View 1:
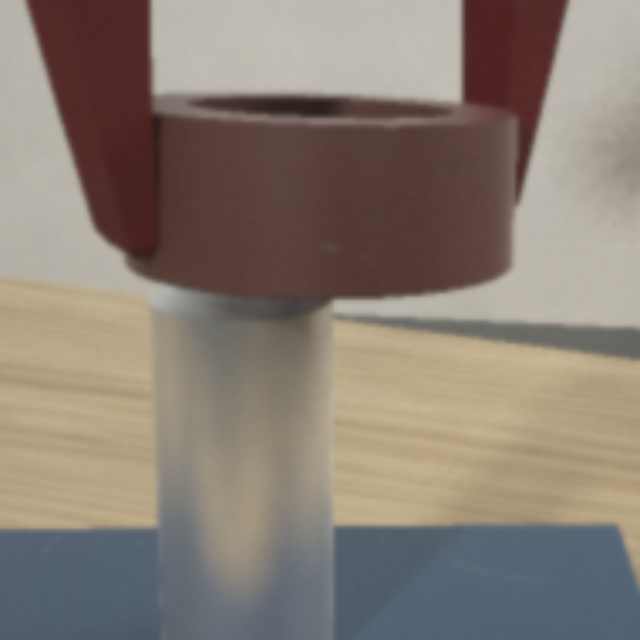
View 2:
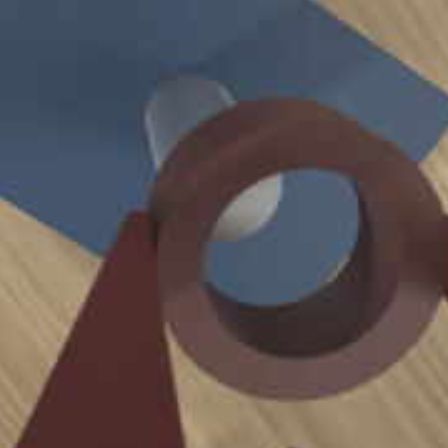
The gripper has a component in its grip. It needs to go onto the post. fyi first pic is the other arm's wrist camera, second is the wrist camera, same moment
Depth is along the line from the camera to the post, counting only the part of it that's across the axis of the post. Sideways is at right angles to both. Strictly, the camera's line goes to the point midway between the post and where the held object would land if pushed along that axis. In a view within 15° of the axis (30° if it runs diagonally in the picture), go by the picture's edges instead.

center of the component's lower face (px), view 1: (325, 260)
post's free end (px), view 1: (242, 297)
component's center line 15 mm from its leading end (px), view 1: (324, 146)
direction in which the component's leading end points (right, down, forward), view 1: [-0.05, 0.97, 0.24]
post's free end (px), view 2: (222, 187)
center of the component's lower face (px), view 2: (272, 224)
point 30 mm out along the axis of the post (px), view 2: (253, 252)
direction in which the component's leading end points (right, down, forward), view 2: [-0.04, -0.21, 0.98]
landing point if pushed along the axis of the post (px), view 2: (266, 214)
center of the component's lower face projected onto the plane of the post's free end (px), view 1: (325, 298)

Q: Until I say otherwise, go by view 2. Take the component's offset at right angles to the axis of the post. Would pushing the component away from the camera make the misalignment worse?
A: Yes

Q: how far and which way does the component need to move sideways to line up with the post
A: 5.2 mm left

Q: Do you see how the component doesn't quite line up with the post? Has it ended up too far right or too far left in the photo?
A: It's ended up too far right.

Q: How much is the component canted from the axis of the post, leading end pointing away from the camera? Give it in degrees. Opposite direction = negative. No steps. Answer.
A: 2

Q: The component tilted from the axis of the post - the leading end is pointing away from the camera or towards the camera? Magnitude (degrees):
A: 2° away

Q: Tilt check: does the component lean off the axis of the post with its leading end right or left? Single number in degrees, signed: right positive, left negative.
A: -2

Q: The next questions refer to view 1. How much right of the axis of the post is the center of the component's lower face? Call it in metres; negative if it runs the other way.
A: 0.0107
